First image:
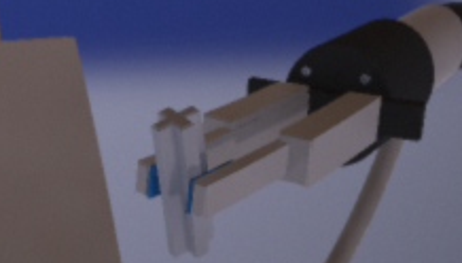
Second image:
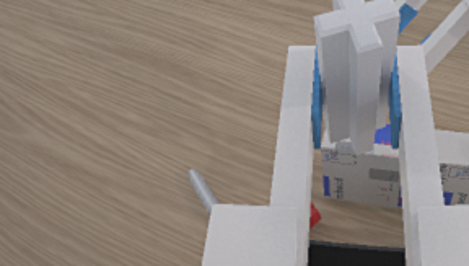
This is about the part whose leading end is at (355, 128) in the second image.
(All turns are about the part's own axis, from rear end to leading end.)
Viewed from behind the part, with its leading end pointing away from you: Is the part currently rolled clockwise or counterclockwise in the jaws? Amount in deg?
18° counterclockwise

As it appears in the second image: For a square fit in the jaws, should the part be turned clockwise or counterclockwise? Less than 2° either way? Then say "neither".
clockwise

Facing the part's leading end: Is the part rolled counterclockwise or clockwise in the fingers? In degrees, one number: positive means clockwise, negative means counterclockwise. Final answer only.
18

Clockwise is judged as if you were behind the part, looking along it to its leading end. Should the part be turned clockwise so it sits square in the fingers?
yes

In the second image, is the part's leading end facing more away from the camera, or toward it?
away
